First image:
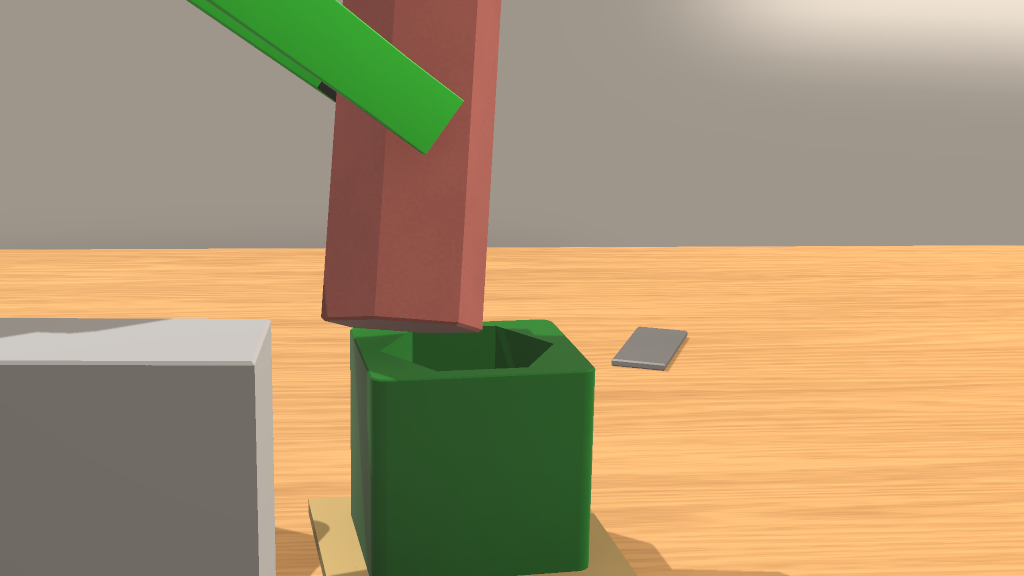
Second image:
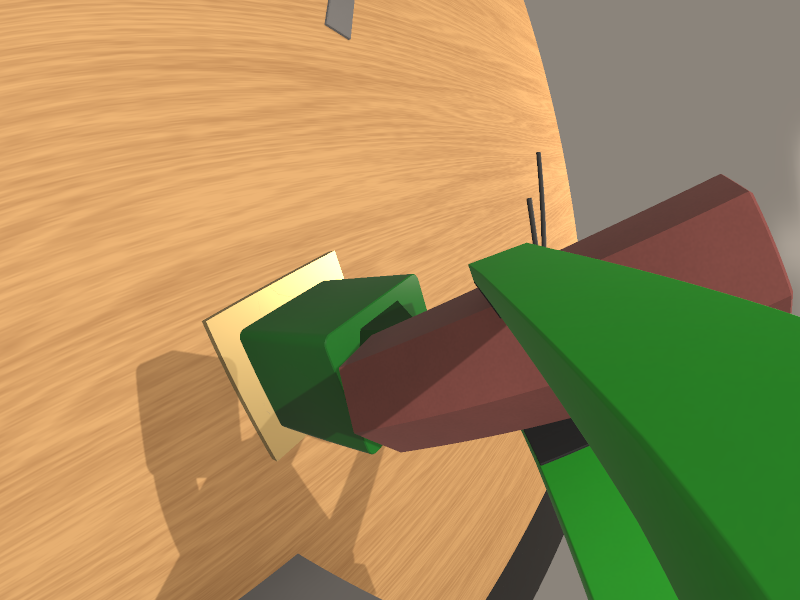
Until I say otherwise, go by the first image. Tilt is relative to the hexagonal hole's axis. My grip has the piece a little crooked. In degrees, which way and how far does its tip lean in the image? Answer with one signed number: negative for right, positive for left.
3.1°
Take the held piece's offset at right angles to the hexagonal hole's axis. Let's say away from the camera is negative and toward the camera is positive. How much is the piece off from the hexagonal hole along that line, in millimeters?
+5 mm
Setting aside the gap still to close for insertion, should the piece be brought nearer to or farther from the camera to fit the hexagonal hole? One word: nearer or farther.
farther
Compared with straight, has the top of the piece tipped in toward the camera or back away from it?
It has tipped 19.4 degrees back away from the camera.
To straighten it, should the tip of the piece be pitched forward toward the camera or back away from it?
The tip should be pitched back away from the camera.
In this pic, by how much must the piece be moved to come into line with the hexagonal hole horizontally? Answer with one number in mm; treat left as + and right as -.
-17 mm
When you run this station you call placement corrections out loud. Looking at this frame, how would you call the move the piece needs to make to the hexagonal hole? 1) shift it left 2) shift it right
2
